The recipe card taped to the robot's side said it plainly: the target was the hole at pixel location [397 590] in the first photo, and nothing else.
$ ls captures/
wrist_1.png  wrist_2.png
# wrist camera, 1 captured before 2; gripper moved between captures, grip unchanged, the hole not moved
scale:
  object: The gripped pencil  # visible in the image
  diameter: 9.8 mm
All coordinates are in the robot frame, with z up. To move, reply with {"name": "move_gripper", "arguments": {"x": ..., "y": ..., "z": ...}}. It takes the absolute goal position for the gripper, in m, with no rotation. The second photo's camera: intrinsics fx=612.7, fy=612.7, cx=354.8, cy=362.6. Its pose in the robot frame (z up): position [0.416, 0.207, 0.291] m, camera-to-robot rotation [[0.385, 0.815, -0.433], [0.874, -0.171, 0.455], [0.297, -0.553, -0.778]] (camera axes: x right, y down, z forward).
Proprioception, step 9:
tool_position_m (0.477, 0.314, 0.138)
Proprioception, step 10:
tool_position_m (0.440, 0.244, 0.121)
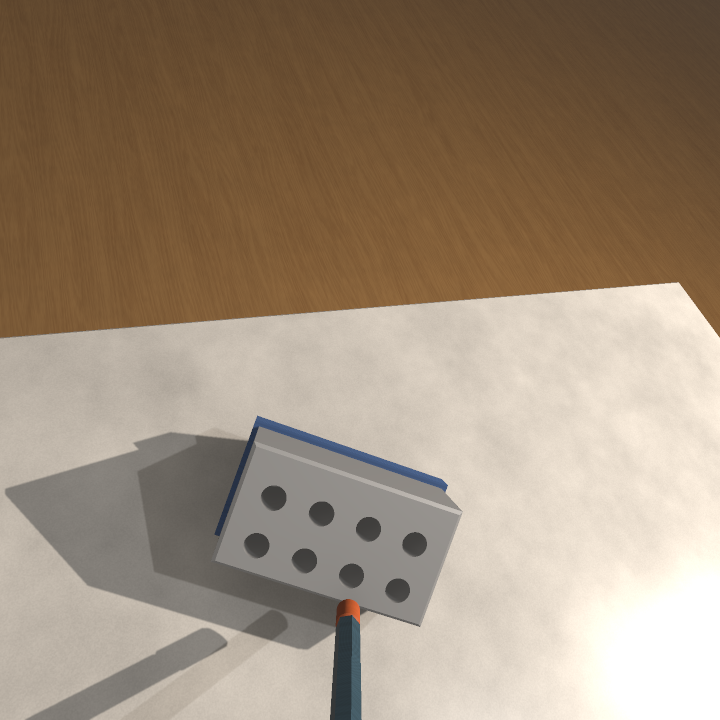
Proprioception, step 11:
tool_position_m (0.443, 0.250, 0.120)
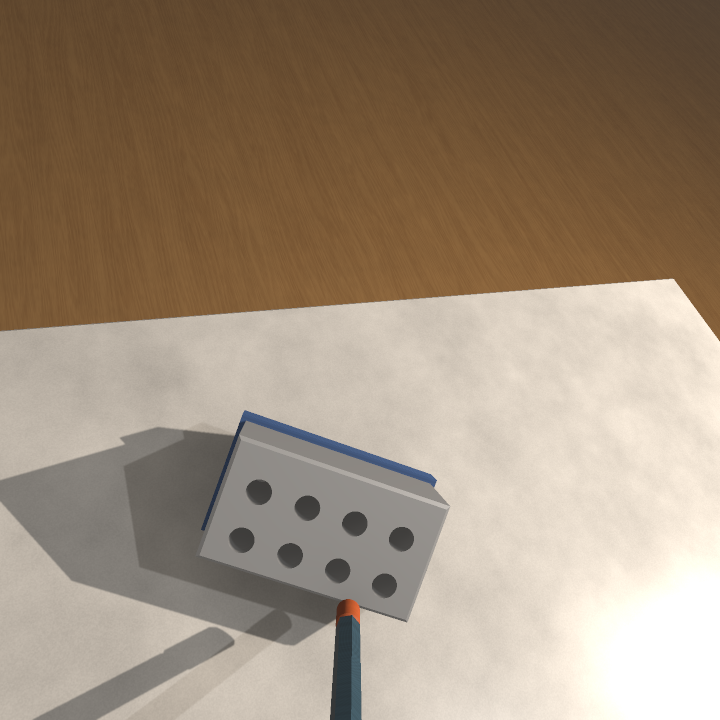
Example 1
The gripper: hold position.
{"name": "move_gripper", "arguments": {"x": 0.443, "y": 0.250, "z": 0.120}}

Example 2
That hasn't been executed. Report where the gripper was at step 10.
(0.440, 0.244, 0.121)

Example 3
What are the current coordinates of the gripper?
(0.443, 0.250, 0.120)
